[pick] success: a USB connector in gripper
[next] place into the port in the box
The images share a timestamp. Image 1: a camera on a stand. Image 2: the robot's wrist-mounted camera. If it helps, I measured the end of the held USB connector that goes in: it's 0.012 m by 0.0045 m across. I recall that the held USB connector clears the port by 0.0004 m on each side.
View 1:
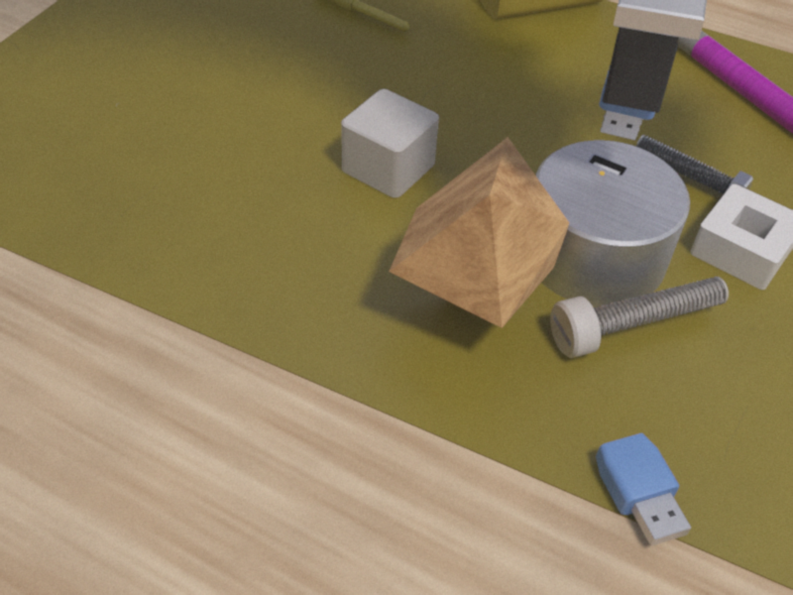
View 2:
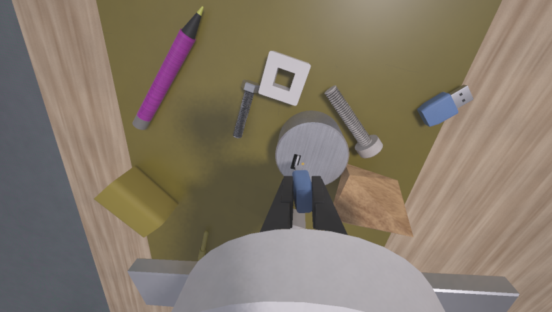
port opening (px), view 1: [607, 165]
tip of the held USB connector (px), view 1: [618, 131]
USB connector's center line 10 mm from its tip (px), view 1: [625, 110]
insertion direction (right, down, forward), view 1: [-0.04, 0.65, 0.76]
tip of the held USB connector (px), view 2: [298, 173]
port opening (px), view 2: [295, 162]
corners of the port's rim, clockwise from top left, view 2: [294, 153], [301, 155], [297, 170], [290, 168]
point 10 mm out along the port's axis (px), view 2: [295, 168]
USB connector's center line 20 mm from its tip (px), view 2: [301, 189]
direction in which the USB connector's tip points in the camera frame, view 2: [0.00, -0.41, 0.91]
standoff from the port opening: 17 mm
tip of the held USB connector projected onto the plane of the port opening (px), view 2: [298, 161]
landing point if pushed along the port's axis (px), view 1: [608, 169]
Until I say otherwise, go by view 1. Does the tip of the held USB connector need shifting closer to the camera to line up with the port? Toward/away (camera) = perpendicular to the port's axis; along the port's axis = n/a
no
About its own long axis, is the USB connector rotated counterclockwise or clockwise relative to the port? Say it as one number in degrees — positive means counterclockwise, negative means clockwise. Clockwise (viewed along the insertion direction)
15
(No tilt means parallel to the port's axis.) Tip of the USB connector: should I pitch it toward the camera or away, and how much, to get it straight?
Toward, 6°
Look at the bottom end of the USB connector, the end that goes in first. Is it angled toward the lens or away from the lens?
away
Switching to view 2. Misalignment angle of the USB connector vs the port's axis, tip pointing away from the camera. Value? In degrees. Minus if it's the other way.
2
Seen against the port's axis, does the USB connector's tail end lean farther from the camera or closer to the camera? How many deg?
2° closer
